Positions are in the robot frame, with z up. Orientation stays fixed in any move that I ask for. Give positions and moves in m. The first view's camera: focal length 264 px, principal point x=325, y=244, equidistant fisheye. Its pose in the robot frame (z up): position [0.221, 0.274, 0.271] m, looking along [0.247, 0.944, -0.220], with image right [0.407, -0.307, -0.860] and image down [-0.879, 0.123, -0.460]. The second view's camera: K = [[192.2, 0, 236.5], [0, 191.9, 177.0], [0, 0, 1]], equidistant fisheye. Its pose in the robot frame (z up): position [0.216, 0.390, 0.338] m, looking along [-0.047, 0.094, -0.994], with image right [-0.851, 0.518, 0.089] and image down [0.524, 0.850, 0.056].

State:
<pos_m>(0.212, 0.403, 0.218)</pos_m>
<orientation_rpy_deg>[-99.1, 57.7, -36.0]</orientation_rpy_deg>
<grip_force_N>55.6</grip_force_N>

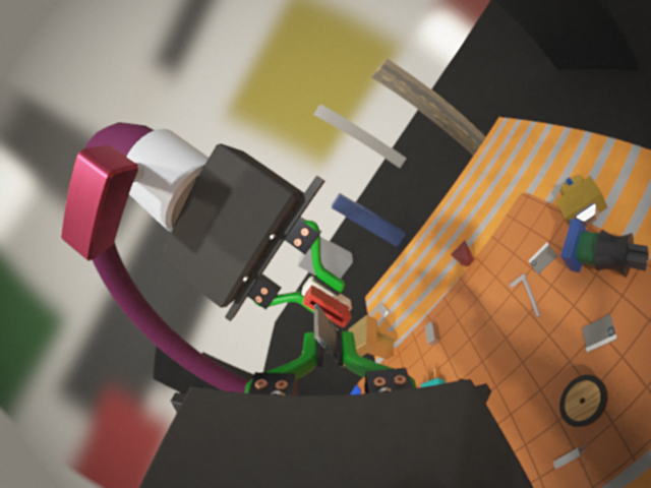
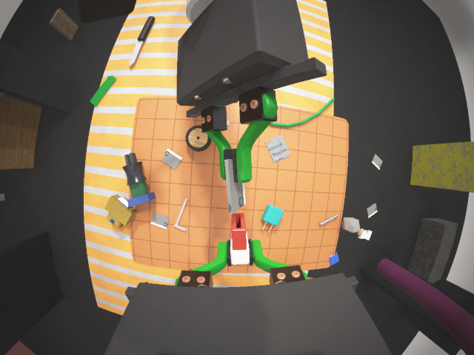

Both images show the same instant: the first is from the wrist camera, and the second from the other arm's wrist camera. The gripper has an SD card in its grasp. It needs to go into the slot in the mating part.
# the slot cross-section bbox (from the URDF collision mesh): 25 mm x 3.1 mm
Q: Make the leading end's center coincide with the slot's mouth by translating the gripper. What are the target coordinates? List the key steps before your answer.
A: Now at (0.212, 0.403, 0.218)
Move by (0.004, 0.007, -0.001)
x: 0.212 + 0.004 = 0.216
y: 0.403 + 0.007 = 0.410
z: 0.218 - 0.001 = 0.217
Answer: (0.216, 0.410, 0.217)
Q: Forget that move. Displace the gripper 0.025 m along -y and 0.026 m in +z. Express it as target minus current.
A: (0.000, -0.025, 0.026)
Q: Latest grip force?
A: 55.6 N
